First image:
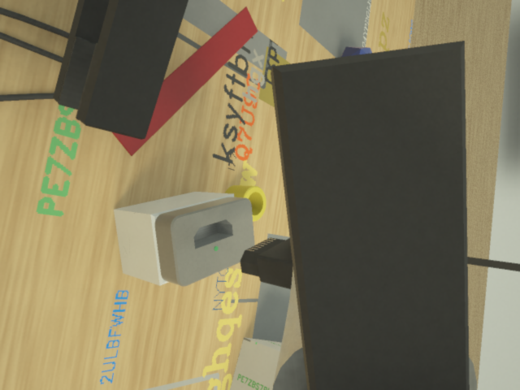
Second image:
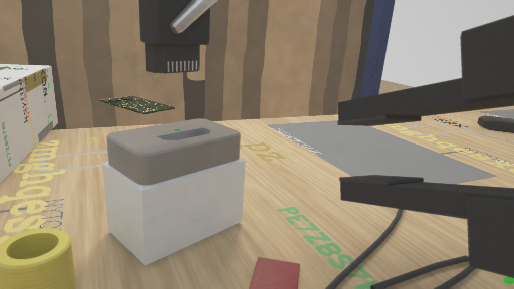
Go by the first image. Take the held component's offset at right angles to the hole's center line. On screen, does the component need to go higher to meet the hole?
Yes
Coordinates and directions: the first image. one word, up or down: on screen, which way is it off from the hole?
down
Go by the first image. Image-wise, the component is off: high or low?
Low
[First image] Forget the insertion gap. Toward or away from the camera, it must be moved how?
Toward the camera
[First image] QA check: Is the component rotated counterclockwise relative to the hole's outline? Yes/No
Yes
